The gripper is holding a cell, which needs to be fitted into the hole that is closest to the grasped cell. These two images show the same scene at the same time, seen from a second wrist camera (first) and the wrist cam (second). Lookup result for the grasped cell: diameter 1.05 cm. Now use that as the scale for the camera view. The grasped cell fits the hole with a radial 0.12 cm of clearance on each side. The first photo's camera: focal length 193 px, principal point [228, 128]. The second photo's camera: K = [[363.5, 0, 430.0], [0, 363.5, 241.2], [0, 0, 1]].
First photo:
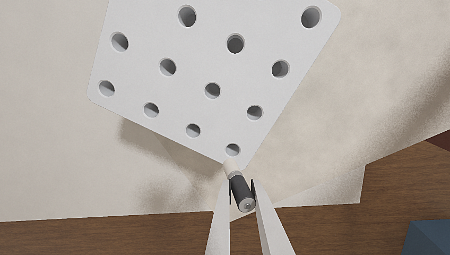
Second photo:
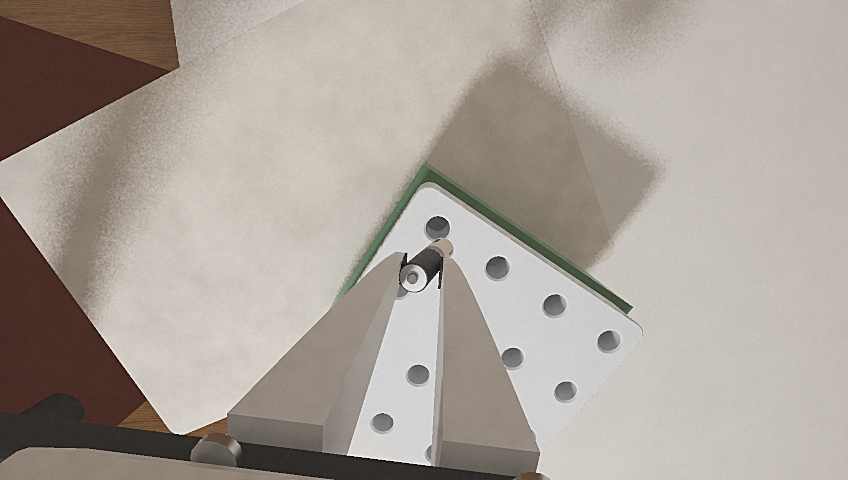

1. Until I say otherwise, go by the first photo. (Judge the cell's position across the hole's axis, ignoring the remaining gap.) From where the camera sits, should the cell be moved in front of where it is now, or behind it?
behind
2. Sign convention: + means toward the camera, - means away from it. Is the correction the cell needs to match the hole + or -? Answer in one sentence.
The correction is -.
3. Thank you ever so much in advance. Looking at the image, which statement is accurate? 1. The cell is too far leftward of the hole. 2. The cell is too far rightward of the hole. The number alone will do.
1
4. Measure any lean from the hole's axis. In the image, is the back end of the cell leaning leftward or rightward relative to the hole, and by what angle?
Rightward, 15°
